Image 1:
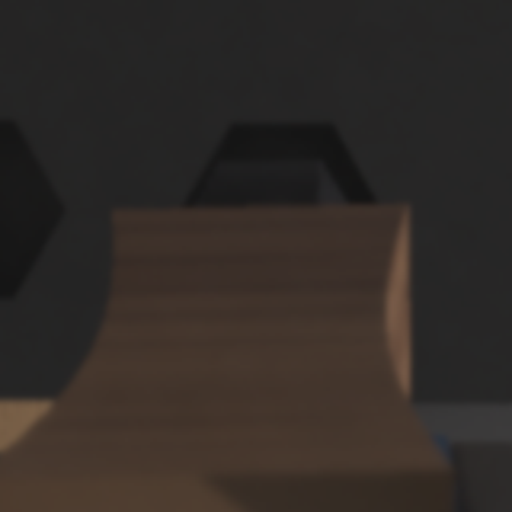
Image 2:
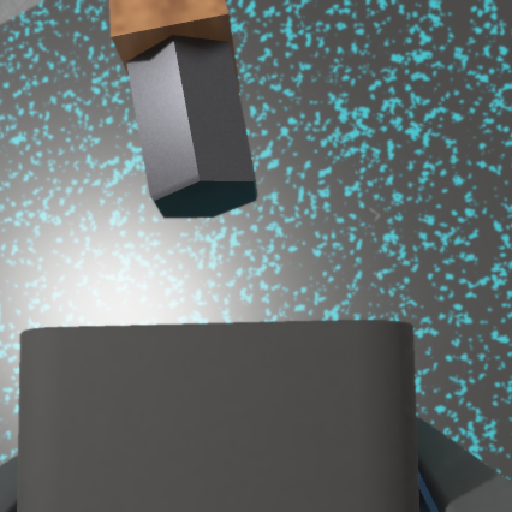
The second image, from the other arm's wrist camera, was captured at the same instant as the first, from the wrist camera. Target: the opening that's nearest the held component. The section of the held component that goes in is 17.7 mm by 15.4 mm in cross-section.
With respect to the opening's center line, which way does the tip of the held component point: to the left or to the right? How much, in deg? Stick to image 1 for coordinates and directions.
1° right
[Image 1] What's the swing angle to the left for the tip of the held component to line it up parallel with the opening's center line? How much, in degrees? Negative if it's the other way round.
1
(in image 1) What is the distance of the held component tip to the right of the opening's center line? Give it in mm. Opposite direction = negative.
-1
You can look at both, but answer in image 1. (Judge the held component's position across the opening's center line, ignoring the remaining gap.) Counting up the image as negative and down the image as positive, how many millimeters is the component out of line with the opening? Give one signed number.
+2 mm
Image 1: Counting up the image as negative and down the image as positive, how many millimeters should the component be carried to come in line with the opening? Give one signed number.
-2 mm
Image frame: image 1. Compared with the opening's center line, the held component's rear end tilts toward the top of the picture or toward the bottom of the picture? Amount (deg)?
10° down
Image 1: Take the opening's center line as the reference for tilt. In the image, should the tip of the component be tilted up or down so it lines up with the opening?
down
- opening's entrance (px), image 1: (280, 212)
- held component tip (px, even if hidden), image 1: (272, 244)
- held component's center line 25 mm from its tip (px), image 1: (261, 324)
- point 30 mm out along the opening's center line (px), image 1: (278, 231)
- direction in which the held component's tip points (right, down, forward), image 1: [0.00, -0.23, 0.97]
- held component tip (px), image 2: (207, 200)
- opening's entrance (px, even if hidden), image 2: (218, 348)
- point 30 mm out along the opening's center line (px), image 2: (217, 148)
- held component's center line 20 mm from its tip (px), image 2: (183, 76)
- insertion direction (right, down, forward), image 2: [0.02, 1.00, -0.09]
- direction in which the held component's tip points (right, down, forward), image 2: [0.19, 0.98, -0.12]
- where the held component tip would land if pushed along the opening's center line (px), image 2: (208, 348)
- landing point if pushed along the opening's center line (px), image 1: (274, 229)
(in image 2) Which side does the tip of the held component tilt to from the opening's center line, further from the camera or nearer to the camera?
nearer
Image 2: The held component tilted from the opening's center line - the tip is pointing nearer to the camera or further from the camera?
nearer
